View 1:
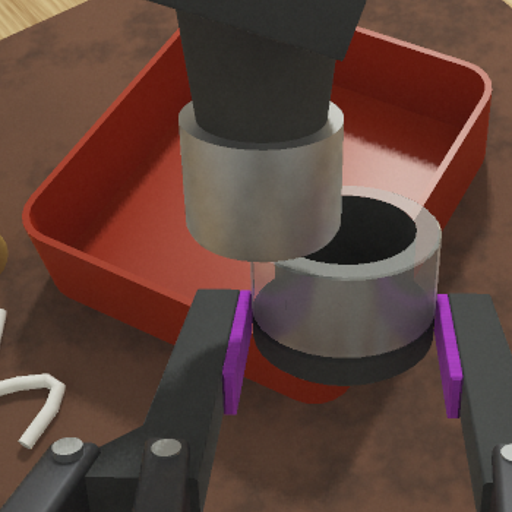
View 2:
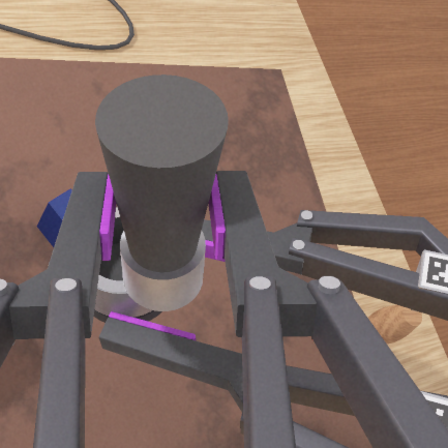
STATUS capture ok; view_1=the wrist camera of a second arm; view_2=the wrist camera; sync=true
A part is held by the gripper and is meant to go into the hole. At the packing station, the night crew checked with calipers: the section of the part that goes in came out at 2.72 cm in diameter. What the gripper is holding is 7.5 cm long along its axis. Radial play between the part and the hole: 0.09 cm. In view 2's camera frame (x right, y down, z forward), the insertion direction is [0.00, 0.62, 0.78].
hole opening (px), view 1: (345, 227)
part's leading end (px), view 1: (264, 225)
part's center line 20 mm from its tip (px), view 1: (261, 117)
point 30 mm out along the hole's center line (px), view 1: (347, 83)
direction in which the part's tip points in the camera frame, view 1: [-0.04, 0.82, 0.57]
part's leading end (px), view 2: (163, 278)
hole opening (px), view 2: (123, 247)
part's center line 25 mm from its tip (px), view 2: (162, 234)
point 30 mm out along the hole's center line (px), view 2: (118, 197)
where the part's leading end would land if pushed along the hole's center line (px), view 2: (163, 295)
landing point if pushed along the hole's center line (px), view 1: (266, 281)

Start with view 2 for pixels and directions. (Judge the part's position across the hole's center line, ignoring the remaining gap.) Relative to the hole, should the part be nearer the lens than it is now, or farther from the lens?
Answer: Farther

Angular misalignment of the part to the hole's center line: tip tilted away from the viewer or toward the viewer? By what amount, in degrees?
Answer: 1° toward

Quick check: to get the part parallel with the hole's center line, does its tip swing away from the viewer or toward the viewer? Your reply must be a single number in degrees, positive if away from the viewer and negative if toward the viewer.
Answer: 1

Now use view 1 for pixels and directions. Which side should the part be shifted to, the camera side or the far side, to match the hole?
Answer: The far side, 20.2 mm.

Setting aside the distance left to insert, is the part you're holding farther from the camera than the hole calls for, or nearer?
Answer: Nearer
